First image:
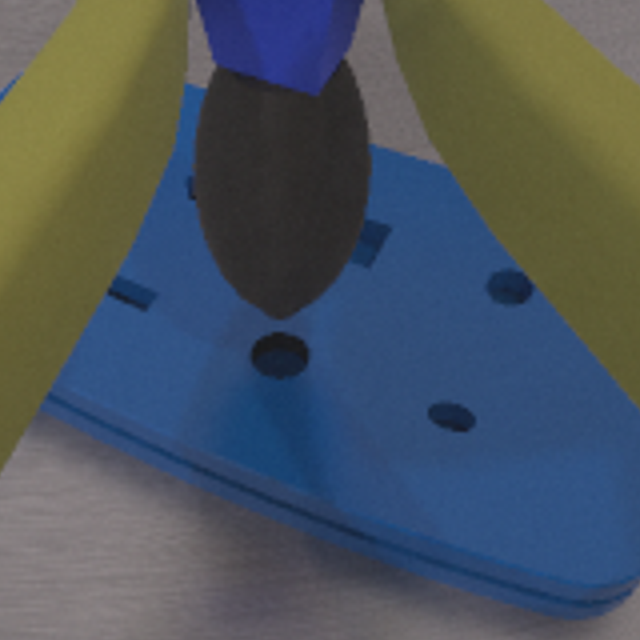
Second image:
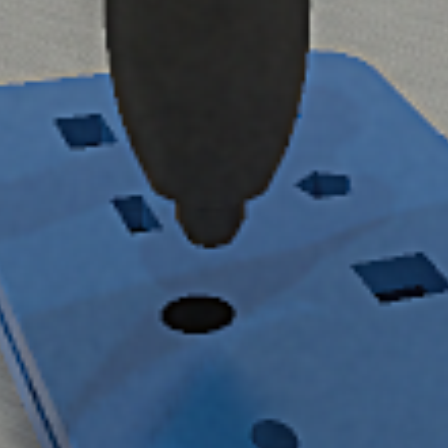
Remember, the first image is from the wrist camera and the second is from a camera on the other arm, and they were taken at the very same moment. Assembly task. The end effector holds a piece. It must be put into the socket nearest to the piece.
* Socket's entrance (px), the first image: [280, 355]
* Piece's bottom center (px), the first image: [280, 305]
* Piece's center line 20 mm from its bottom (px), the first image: [281, 198]
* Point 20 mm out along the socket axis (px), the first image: [283, 260]
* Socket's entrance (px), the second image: [198, 314]
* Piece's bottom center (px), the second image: [211, 237]
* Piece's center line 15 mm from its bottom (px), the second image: [209, 101]
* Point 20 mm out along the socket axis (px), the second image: [194, 139]
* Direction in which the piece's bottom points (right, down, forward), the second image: [-0.06, 0.88, 0.47]
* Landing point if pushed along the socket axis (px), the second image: [212, 305]
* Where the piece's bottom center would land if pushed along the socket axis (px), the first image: [278, 342]

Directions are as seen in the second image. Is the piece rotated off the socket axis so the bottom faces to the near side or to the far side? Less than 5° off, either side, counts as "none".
none

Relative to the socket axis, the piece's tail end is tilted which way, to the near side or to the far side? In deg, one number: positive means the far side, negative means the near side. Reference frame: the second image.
1

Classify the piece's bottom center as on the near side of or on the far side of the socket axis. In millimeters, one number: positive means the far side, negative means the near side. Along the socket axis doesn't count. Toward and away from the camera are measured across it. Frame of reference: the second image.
2

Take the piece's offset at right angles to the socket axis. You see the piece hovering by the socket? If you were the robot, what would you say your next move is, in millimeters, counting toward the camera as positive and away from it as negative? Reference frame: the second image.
+2 mm

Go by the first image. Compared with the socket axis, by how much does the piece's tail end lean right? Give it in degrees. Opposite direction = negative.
-1
